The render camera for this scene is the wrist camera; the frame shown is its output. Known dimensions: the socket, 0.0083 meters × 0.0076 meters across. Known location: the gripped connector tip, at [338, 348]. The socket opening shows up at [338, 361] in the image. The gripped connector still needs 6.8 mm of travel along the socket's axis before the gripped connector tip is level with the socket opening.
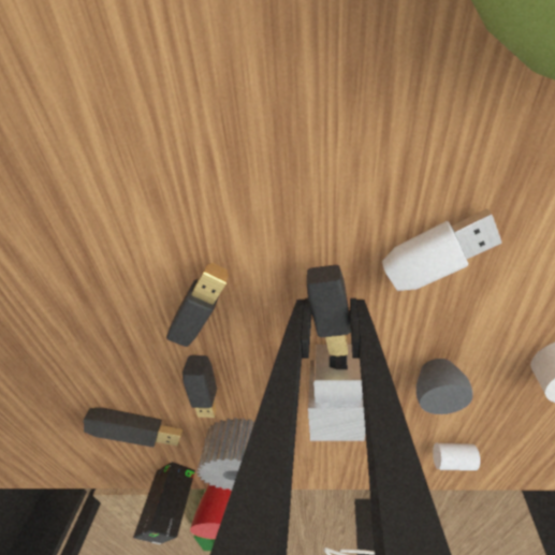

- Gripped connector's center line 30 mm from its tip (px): [326, 290]
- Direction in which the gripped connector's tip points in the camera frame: [0.15, 0.73, 0.66]
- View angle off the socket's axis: 39.5 degrees
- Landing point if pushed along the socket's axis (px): [338, 359]
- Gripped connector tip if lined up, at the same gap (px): [338, 350]
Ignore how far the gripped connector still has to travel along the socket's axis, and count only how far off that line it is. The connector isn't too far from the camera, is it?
Yes, it is.
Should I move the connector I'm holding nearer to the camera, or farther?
I should move it nearer.
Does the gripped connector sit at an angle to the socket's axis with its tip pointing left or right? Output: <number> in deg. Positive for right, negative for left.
8.7
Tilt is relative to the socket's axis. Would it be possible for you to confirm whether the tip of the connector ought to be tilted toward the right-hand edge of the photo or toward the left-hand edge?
It ought to be tilted toward the left-hand edge.
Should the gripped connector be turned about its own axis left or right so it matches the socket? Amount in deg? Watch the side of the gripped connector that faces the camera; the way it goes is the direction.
Right, 0.4 degrees
